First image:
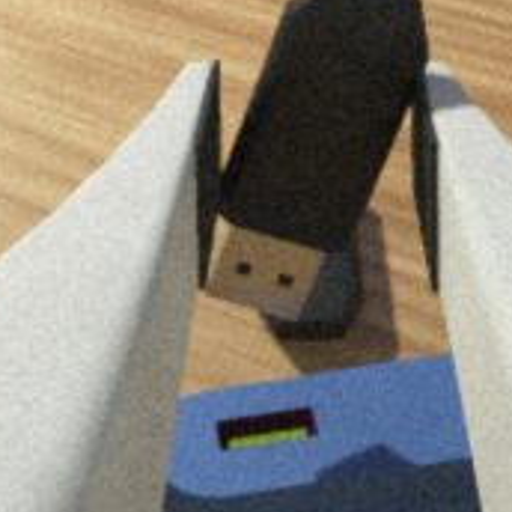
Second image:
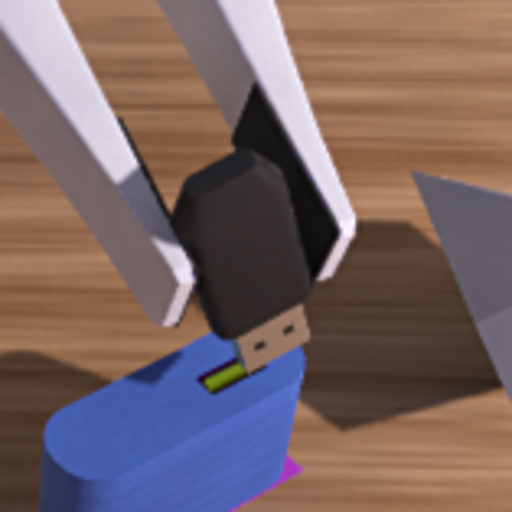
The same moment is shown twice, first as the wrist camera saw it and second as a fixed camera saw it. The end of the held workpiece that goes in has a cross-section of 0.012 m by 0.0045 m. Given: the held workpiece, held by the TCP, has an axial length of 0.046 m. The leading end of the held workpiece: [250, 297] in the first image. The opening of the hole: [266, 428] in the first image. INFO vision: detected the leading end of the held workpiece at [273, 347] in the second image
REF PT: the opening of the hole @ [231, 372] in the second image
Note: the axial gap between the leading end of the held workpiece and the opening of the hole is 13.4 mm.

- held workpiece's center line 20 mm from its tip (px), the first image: [301, 170]
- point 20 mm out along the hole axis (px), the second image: [245, 288]
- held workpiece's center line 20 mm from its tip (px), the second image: [251, 277]
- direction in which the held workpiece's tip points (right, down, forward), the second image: [0.28, 0.61, 0.75]
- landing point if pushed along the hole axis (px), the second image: [262, 402]
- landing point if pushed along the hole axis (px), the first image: [255, 380]

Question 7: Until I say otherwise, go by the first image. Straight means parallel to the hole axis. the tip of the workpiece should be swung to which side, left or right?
right

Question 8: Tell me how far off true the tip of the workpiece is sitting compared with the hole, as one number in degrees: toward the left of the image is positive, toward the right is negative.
20°

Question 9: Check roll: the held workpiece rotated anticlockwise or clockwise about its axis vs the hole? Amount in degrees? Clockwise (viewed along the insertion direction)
12 deg clockwise

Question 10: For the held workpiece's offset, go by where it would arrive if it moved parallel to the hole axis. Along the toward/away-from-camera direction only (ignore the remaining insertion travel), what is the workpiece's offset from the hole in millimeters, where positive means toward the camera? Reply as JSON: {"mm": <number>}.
{"mm": -8}

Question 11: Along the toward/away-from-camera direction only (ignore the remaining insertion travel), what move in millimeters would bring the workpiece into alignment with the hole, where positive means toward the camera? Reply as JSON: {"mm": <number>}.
{"mm": 8}

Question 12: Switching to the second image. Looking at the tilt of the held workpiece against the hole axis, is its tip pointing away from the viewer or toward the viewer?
away

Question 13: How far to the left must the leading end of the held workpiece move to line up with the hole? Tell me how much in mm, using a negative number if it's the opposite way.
6

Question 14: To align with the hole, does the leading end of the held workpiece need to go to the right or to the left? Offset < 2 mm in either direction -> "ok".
left
